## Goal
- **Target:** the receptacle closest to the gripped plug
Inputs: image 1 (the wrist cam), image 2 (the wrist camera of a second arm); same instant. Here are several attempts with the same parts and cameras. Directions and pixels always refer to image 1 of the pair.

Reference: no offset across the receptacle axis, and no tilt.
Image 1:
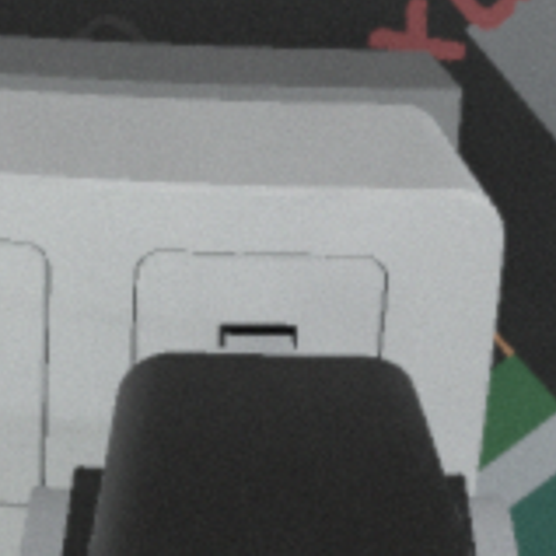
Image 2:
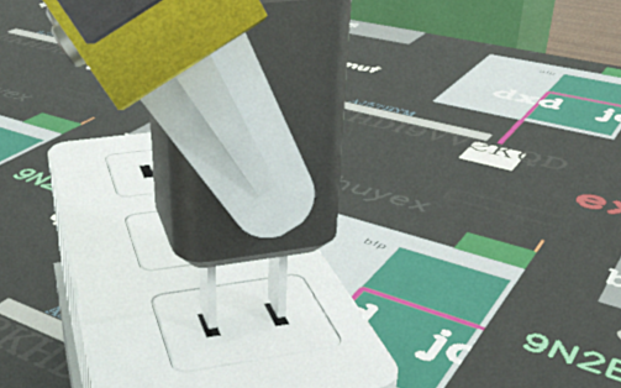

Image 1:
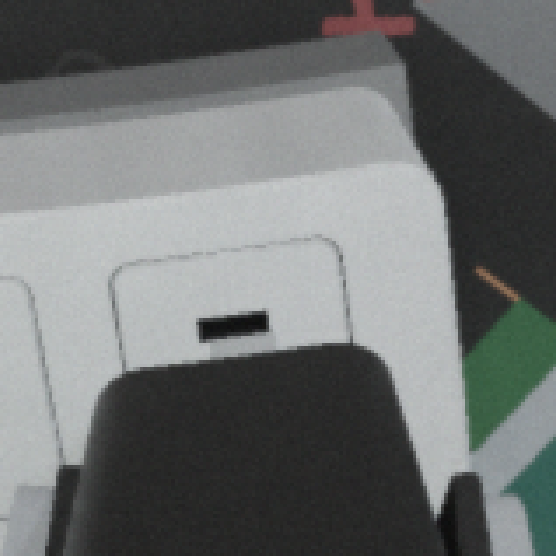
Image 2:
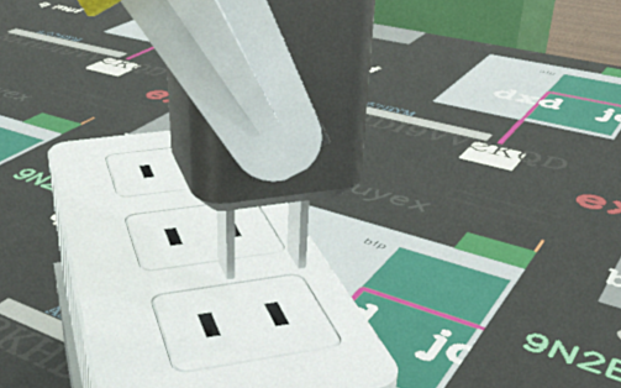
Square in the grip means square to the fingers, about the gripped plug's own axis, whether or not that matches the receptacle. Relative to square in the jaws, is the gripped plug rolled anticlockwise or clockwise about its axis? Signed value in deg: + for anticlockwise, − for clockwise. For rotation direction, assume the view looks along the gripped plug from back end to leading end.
11
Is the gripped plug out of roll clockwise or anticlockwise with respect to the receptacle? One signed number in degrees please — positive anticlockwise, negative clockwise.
0
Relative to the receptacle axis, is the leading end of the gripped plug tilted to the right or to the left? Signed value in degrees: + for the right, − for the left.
0
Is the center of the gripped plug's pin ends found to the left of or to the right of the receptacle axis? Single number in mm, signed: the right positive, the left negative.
0.9

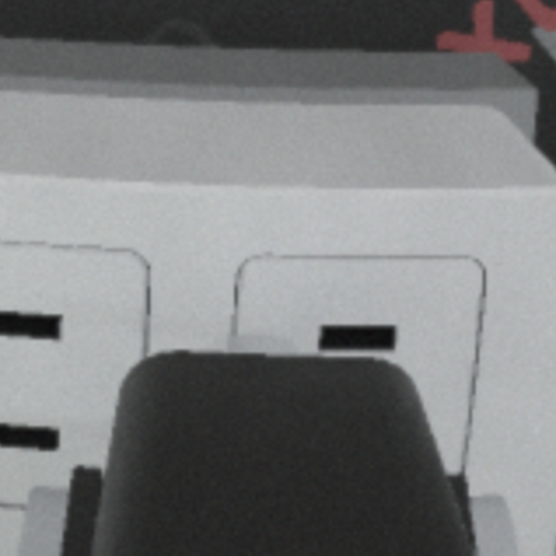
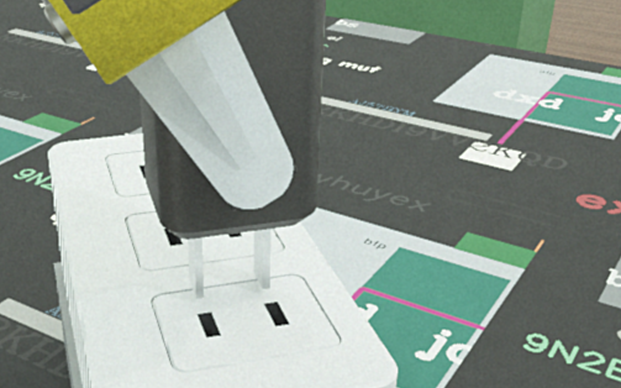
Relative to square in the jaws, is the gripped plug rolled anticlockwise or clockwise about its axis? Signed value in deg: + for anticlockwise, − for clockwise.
-1
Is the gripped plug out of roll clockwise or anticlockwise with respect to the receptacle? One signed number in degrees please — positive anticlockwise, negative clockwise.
-1
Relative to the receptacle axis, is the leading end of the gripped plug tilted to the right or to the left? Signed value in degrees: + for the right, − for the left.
0
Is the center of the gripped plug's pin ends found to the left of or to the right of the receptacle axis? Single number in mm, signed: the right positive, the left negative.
-9.5

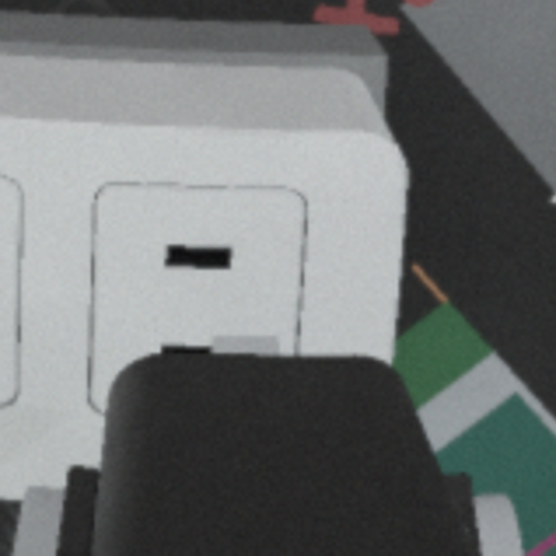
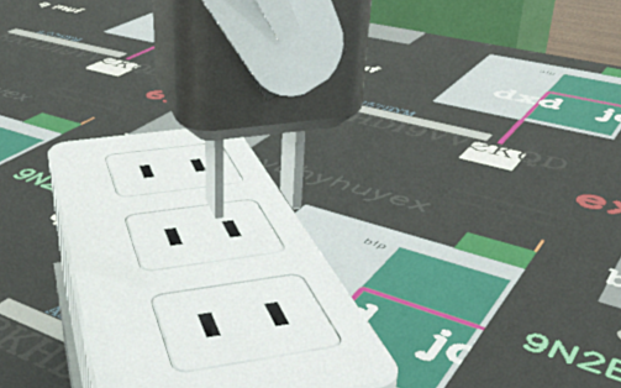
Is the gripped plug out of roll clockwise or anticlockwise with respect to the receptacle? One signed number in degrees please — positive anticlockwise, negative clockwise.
0
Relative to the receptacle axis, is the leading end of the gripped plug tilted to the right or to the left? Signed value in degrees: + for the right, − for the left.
-2
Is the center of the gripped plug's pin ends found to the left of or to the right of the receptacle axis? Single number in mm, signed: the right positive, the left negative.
4.7

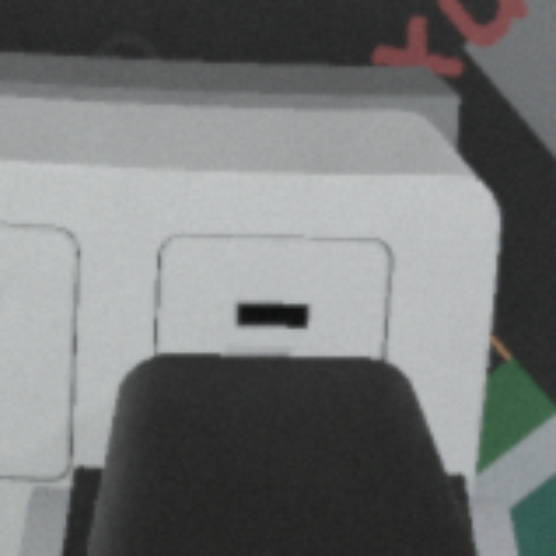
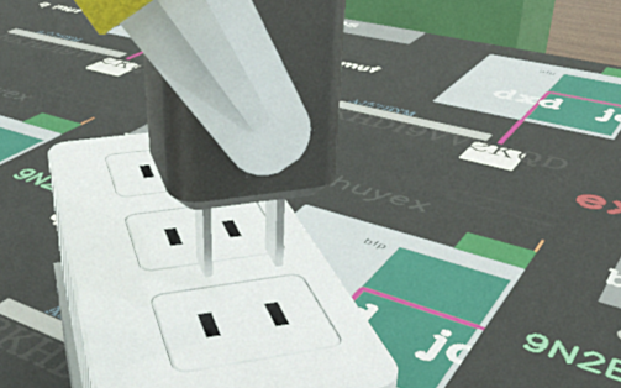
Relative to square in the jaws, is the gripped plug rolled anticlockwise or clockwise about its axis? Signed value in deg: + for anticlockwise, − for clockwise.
0
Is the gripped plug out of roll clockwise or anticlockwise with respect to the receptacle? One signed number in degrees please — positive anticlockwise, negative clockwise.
0
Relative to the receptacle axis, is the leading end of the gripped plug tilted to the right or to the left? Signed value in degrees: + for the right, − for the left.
0
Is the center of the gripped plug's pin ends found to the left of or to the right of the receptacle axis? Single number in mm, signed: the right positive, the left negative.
-1.9

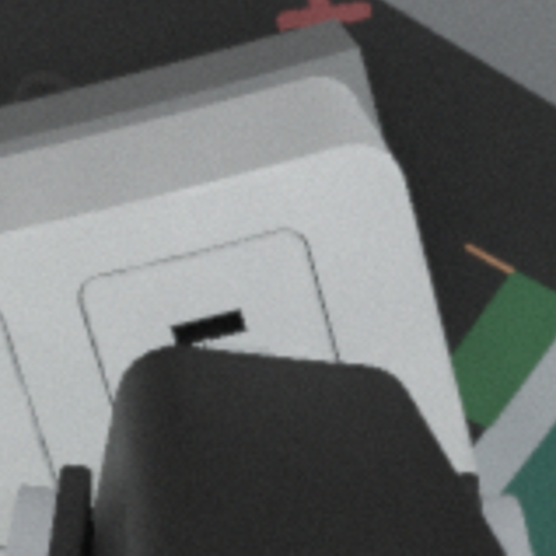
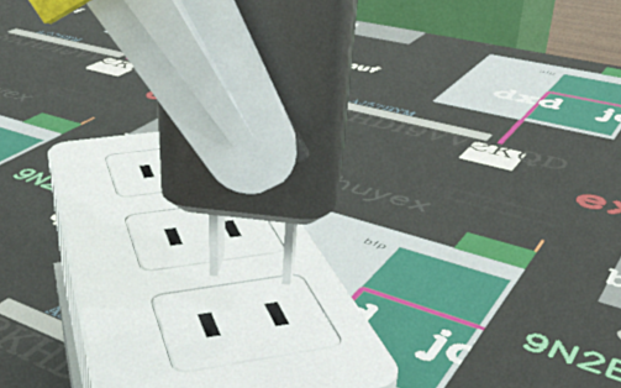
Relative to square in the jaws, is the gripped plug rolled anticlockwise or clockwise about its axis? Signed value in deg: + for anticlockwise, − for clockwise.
-8
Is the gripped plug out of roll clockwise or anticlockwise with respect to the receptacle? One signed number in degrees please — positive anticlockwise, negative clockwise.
-25
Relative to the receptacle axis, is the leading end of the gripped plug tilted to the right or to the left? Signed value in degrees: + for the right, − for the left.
-4
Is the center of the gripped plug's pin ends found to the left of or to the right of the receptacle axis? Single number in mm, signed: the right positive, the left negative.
-0.3
